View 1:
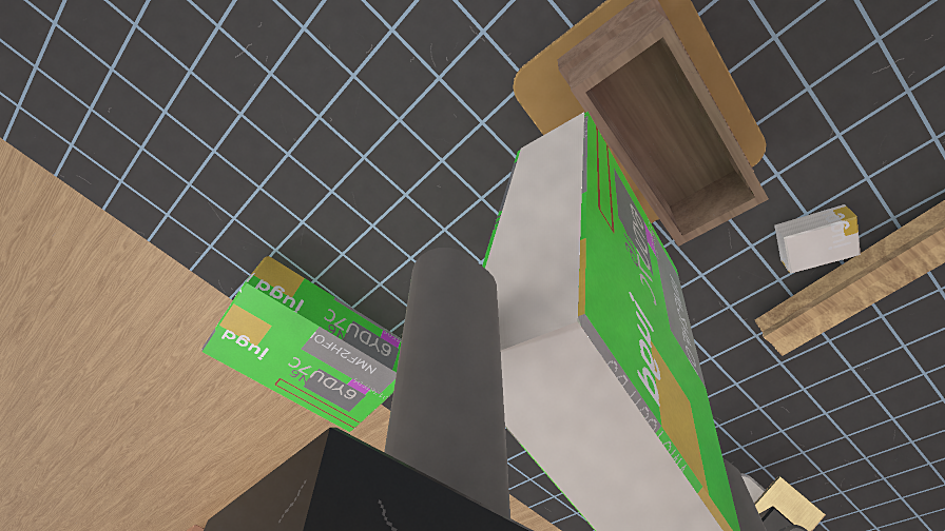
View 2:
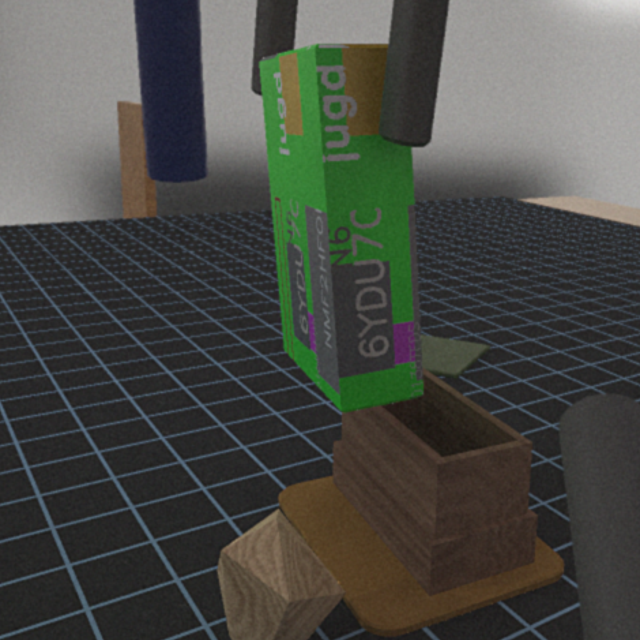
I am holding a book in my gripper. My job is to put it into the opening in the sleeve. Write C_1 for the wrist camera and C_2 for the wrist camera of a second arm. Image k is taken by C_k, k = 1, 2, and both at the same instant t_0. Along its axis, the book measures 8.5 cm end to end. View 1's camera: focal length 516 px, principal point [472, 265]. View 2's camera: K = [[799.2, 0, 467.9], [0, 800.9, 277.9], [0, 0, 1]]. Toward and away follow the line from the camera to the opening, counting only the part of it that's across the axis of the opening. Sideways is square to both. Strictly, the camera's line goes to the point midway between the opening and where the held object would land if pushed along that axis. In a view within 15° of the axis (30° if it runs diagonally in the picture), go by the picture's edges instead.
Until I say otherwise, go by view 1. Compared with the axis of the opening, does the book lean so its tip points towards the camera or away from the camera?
away
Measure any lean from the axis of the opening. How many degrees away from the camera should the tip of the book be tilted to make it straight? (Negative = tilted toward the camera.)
-2°
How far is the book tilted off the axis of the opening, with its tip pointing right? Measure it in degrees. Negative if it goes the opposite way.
4
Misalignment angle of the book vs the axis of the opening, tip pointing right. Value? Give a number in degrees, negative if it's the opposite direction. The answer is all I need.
4
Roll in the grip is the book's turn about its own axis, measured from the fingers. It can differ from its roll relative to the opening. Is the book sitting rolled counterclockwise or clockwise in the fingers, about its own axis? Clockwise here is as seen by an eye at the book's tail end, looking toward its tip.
clockwise
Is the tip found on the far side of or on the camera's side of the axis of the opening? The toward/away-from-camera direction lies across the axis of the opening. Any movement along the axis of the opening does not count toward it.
far side
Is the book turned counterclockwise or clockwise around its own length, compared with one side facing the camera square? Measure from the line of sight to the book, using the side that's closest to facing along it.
counterclockwise
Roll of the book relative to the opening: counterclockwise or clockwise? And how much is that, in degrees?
clockwise, 4°
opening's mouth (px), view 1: [673, 147]
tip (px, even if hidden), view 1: [600, 211]
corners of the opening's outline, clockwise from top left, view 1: [585, 92], [663, 37], [755, 197], [682, 235]
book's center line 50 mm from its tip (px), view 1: [603, 322]
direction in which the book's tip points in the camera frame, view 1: [0.19, -0.55, 0.81]
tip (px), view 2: [348, 373]
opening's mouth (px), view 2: [429, 409]
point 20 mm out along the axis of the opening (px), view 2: [432, 343]
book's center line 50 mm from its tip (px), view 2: [335, 191]
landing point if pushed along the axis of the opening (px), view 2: [347, 422]
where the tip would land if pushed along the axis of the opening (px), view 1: [595, 189]
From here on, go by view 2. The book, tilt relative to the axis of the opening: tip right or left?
right
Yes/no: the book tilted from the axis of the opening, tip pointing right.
yes
